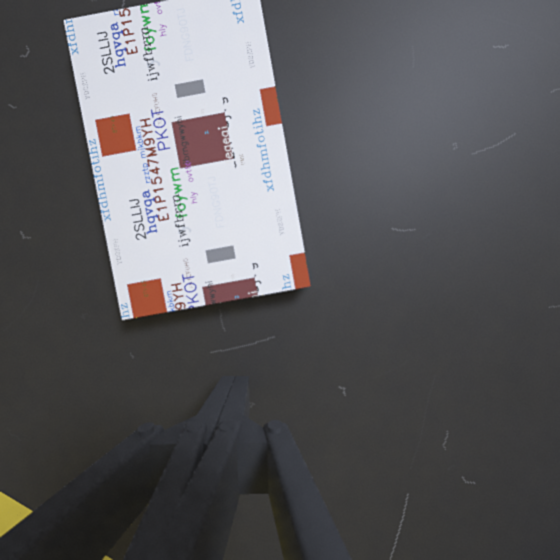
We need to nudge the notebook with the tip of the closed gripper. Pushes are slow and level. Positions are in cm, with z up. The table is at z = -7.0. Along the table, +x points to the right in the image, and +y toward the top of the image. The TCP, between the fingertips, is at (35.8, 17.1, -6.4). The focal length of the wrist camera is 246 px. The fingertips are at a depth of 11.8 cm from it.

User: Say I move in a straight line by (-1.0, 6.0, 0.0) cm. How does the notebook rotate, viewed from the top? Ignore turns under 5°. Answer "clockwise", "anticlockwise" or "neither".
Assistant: neither

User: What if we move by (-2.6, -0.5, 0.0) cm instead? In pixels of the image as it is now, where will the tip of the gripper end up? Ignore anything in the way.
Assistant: (180, 403)
